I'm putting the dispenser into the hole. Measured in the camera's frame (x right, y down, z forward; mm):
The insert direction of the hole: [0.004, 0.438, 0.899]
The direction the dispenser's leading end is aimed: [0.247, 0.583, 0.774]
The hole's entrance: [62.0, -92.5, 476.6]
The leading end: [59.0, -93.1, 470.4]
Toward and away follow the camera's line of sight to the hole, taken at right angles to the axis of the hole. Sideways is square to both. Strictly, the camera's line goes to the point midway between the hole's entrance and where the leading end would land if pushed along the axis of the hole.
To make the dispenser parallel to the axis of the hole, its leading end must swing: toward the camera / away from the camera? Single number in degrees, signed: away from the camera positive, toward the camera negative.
+8.0
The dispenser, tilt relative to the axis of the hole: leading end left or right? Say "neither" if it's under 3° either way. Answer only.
Right
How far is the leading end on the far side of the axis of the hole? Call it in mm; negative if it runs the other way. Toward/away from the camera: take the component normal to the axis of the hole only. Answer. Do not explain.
-2.7
